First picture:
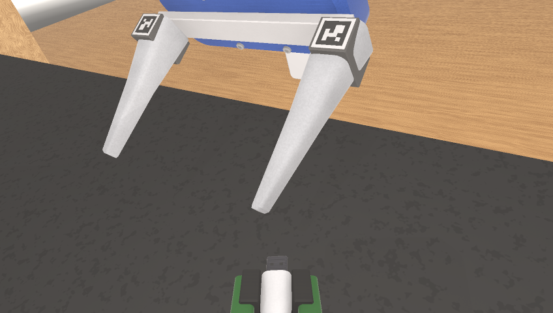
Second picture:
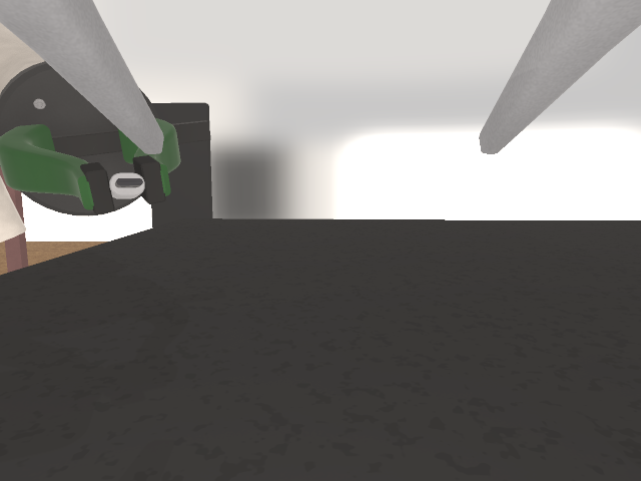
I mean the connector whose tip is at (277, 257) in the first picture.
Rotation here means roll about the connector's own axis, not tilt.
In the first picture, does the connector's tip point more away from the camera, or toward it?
Away

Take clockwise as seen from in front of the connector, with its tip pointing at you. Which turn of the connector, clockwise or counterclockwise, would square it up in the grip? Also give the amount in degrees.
Counterclockwise, 9.5 degrees

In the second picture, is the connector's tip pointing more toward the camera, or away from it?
Toward
